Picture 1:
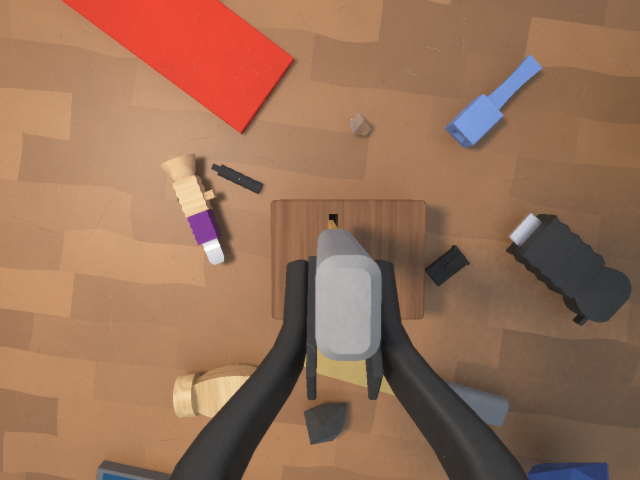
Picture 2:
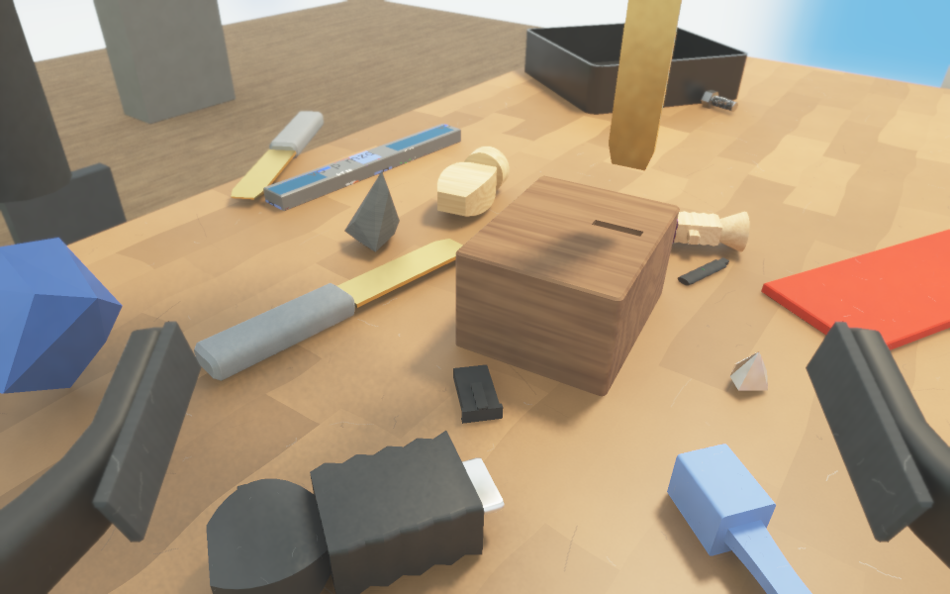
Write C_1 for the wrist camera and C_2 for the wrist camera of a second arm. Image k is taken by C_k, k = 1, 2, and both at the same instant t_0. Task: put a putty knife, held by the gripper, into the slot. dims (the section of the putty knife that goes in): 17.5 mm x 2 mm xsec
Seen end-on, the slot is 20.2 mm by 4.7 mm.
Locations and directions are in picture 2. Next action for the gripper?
Shift the putty knife 2 mm closer to the camera. Then slide it straight in.

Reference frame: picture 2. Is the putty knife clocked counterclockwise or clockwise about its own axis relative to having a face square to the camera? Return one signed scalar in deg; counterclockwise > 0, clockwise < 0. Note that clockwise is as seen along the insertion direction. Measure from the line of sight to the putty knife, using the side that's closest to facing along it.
-14

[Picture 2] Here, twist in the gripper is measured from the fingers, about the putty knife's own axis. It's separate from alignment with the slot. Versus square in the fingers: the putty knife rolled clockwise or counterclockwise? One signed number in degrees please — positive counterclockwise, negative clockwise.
0
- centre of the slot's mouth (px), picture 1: (333, 233)
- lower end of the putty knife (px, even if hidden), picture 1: (330, 237)
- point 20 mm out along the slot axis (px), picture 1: (334, 236)
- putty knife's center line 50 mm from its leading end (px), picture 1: (333, 250)
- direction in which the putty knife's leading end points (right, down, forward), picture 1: [0.00, -0.10, 1.00]
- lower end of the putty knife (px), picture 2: (628, 166)
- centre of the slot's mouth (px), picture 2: (617, 227)
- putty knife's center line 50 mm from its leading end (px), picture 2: (650, 28)
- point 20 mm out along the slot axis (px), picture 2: (624, 181)
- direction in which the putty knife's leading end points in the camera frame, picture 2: [-0.02, 0.83, 0.56]
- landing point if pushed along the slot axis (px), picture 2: (619, 225)
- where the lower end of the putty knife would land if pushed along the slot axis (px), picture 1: (329, 233)
